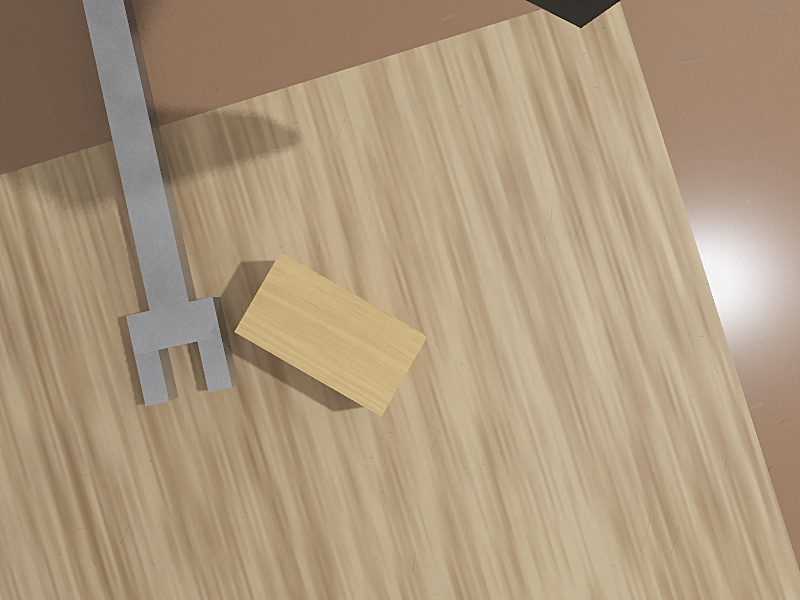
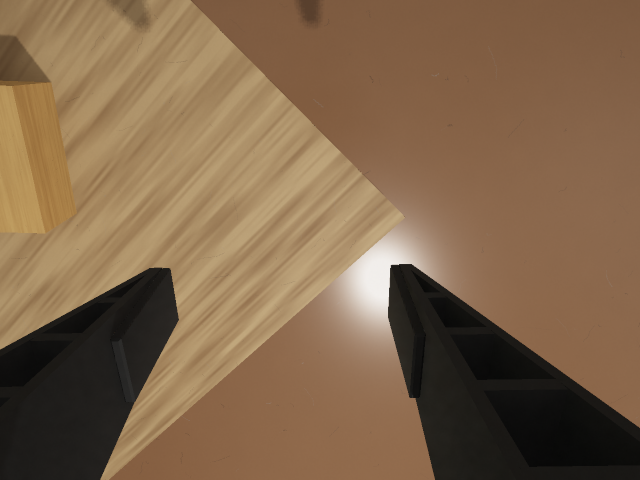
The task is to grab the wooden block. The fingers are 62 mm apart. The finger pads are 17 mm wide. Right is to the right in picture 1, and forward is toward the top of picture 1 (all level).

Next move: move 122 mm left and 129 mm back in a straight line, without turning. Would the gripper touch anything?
No
